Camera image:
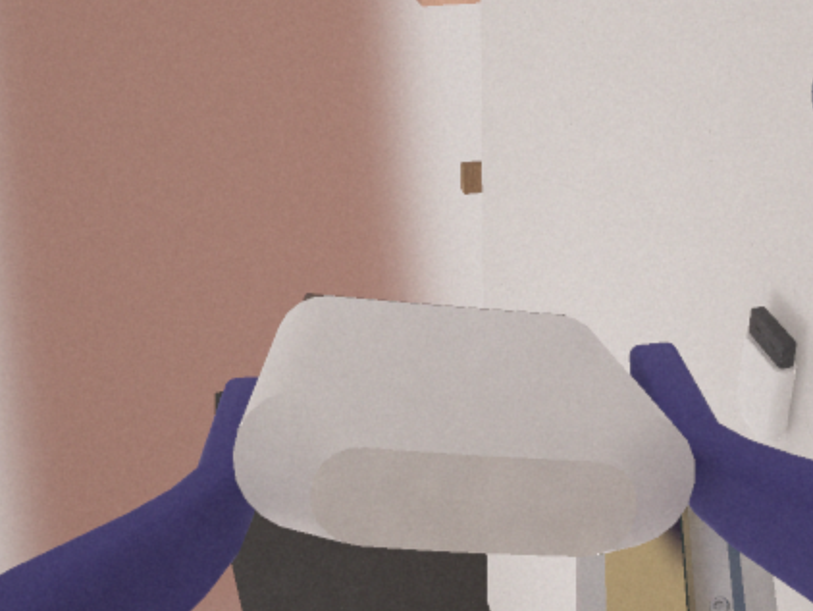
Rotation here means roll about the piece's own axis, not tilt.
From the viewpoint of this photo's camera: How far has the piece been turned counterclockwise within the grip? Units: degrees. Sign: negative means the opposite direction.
-10
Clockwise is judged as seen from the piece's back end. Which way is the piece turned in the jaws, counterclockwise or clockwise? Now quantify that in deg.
Clockwise, 10°
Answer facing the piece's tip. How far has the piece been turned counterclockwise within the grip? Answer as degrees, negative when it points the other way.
10
